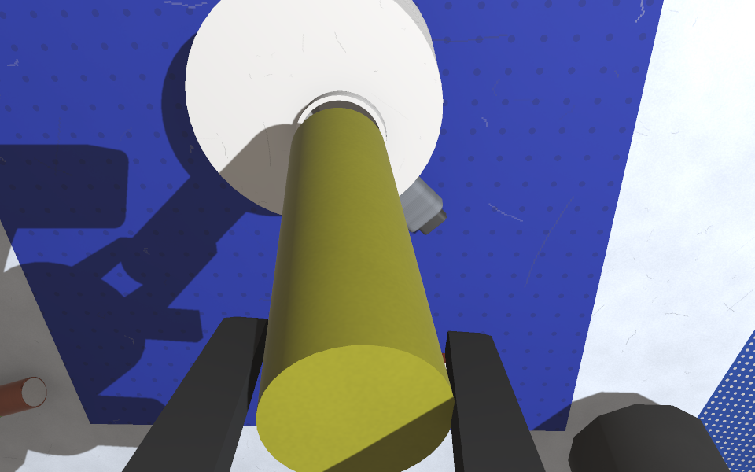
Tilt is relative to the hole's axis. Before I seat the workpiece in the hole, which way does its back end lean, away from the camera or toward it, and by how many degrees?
Toward the camera, by 2.2 degrees.
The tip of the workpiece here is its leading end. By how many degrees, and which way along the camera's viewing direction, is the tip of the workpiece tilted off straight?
2.2° away from the camera
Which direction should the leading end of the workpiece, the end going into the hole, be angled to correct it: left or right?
right
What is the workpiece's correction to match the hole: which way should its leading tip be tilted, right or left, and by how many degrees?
Right, 7.0 degrees
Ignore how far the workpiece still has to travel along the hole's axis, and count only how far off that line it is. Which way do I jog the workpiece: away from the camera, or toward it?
away
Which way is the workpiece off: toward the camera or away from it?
Toward the camera, 8.7 mm.
